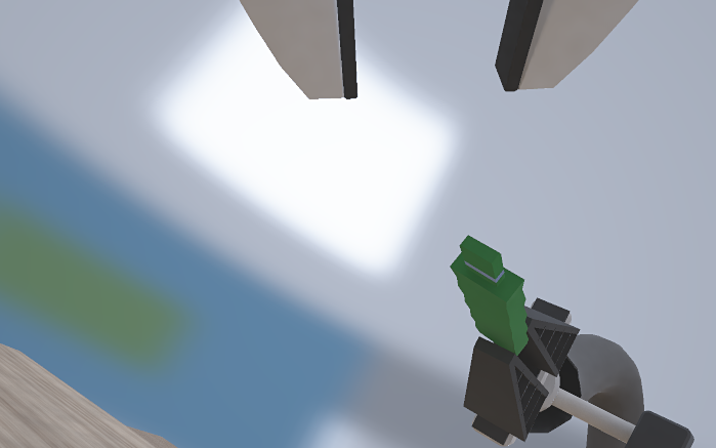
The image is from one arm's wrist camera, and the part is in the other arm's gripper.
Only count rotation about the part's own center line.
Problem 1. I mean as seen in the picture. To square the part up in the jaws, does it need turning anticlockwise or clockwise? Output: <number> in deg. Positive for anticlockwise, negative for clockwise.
10
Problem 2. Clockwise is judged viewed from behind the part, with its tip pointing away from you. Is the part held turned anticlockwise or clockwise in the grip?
Anticlockwise
